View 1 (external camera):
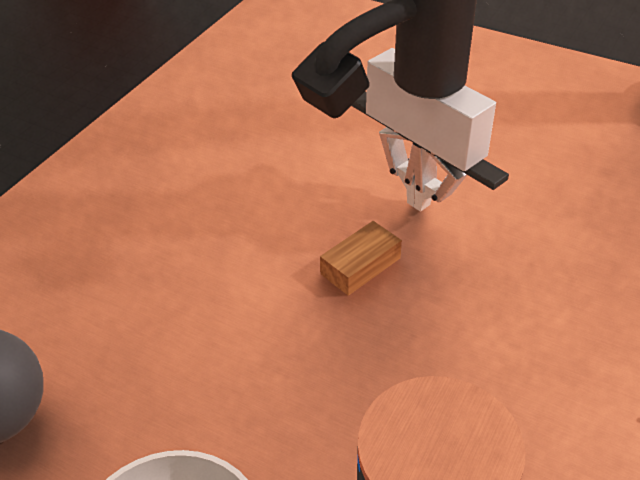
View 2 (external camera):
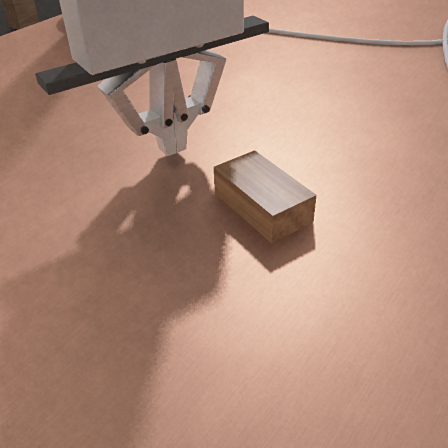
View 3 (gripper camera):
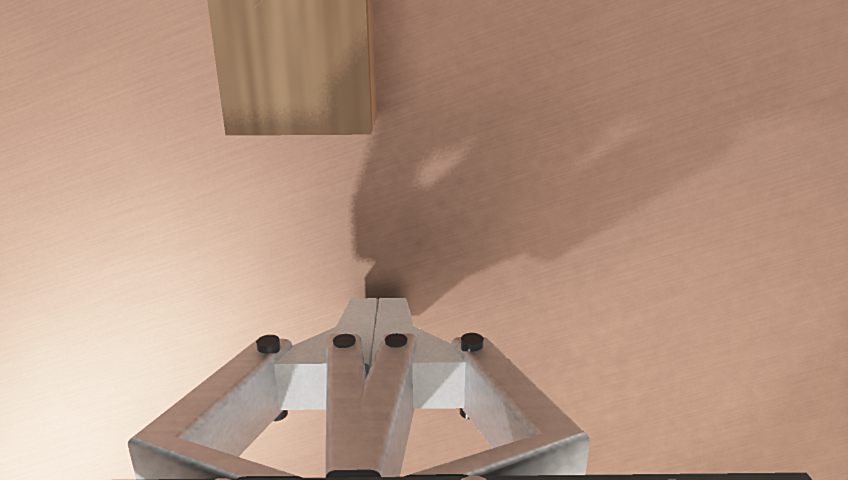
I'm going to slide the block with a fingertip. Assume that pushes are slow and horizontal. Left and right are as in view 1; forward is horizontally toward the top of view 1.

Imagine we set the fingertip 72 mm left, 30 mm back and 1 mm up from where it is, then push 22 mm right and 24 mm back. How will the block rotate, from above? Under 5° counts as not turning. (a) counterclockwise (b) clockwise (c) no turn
c
